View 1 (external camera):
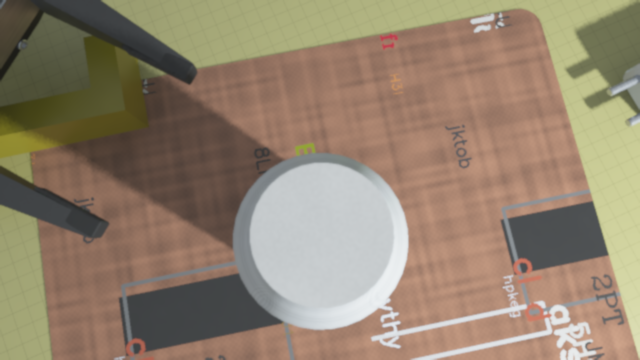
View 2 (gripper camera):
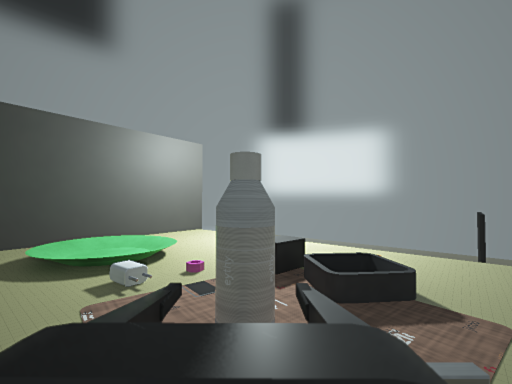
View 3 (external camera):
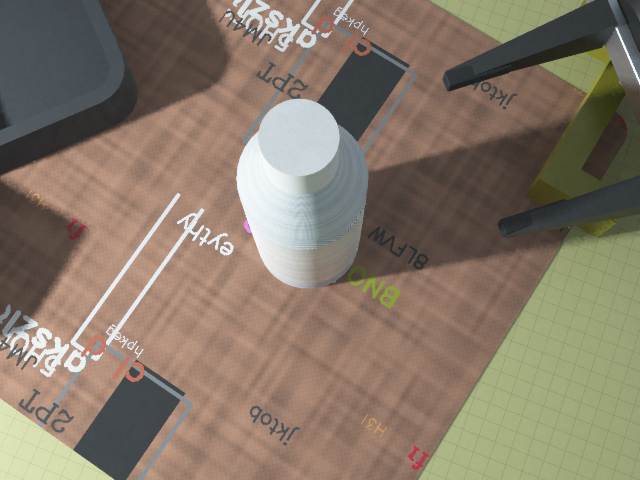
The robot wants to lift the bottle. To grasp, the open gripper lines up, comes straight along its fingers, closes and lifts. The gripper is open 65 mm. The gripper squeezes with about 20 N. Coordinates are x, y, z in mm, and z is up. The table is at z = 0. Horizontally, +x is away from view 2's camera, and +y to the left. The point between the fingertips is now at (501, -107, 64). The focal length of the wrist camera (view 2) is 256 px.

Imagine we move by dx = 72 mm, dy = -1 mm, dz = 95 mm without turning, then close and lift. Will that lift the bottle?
No.

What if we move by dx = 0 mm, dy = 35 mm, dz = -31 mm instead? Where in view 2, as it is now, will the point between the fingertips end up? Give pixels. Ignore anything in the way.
(176, 344)

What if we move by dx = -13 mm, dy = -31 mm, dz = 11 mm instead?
(296, 277)

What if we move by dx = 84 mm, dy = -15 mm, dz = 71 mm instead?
(262, 178)

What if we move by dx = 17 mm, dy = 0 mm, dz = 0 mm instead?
(240, 280)

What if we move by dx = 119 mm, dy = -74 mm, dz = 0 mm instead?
(317, 249)

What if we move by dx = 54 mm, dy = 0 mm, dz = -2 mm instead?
(243, 268)

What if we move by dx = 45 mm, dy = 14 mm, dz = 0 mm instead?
(224, 268)
